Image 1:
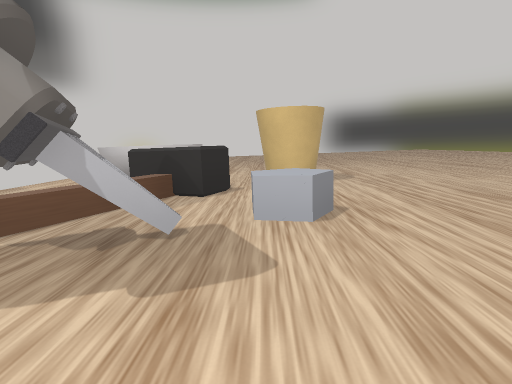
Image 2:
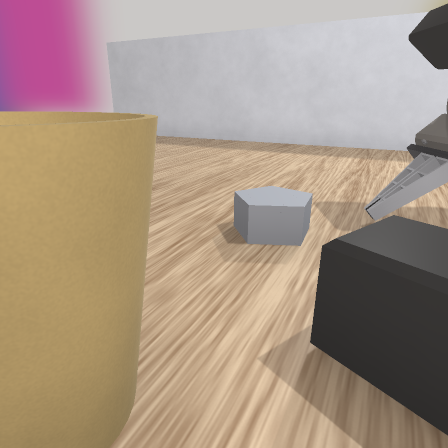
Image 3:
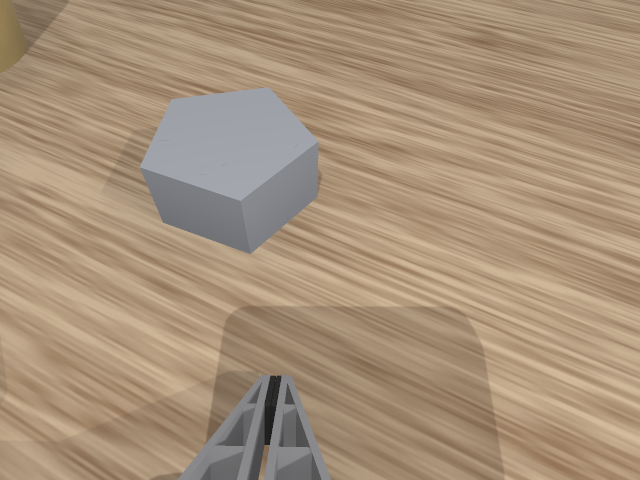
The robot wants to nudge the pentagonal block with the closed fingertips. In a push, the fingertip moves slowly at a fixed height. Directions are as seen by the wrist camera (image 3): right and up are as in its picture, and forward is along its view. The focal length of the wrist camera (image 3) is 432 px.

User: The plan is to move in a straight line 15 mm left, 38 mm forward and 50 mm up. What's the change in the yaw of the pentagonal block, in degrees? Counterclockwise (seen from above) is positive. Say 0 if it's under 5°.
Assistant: 0

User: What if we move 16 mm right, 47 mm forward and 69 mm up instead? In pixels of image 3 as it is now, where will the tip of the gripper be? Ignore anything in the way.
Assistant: (331, 170)

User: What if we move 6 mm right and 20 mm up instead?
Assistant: (297, 321)
